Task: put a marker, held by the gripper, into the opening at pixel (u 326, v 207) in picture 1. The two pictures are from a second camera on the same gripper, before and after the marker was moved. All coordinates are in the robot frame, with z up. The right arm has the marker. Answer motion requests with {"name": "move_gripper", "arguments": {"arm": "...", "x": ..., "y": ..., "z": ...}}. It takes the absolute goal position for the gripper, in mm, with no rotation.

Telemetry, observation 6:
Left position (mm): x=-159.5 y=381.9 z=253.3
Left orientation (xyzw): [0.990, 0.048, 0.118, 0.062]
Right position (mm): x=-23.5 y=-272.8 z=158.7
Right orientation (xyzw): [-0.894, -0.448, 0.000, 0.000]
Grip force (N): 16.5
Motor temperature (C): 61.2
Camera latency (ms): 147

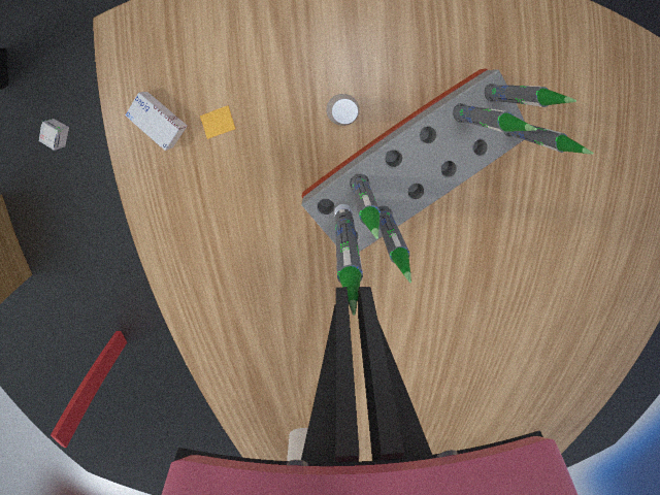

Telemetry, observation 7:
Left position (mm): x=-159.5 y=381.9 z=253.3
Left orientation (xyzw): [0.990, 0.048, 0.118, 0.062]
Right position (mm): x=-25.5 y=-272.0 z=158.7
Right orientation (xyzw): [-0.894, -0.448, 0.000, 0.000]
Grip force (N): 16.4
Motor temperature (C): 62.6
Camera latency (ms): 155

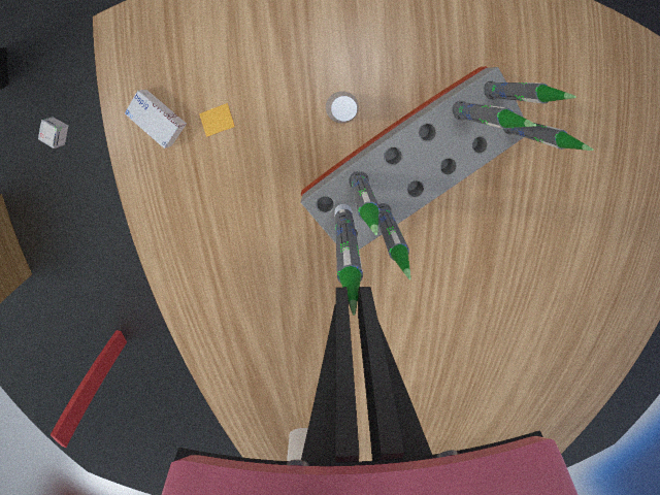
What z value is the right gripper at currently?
158.7 mm
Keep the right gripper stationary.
{"name": "move_gripper", "arguments": {"arm": "right", "x": -25.5, "y": -272.0, "z": 158.7}}
